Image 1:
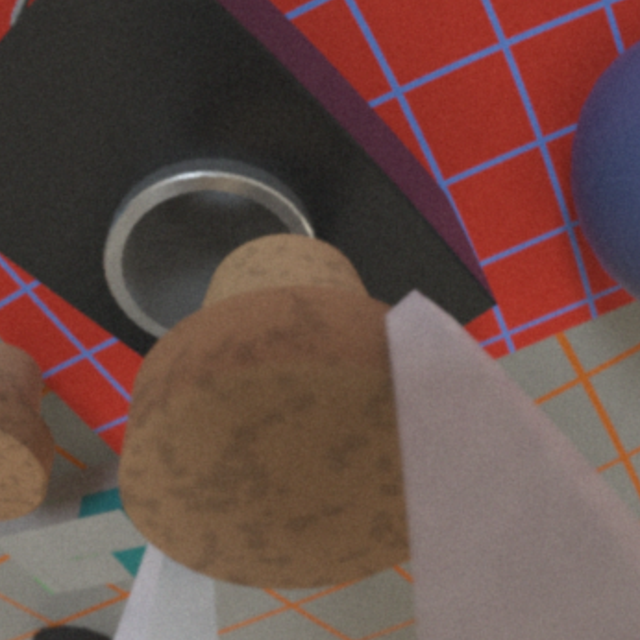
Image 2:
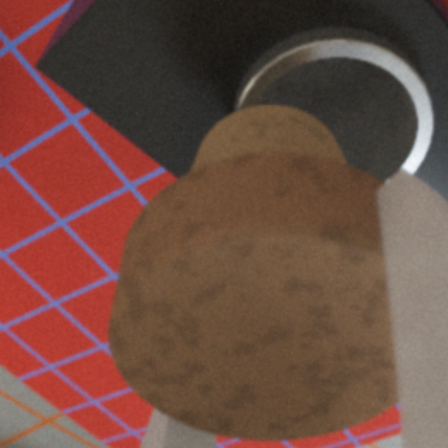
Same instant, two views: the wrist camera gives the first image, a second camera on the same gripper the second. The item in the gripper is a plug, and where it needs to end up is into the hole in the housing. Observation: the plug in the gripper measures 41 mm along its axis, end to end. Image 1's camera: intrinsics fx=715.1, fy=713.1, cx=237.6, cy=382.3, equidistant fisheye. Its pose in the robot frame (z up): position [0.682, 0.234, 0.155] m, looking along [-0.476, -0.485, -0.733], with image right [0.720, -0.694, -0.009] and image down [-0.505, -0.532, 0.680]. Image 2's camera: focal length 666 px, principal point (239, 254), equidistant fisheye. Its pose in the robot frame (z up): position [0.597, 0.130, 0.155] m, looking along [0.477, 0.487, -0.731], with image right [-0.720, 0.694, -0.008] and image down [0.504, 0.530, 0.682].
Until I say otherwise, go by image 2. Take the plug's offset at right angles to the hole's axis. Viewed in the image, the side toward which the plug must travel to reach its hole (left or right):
Right

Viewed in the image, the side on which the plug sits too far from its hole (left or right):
Left

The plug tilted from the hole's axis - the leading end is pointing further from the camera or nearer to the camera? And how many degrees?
0.1 degrees nearer
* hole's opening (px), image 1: (210, 269)
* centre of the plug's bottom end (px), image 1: (285, 299)
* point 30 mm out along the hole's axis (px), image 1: (202, 389)
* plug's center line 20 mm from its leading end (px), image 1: (290, 384)
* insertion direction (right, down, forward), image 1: [0.01, -0.68, 0.73]
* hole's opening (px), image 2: (335, 133)
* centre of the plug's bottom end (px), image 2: (269, 167)
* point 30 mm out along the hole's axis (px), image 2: (356, 243)
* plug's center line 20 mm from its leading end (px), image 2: (273, 246)
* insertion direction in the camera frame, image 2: [0.01, -0.68, 0.73]
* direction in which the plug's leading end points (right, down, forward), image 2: [0.01, -0.68, 0.73]
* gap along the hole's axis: 9.9 mm
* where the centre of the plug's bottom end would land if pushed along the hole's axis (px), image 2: (267, 135)
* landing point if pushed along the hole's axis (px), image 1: (282, 266)
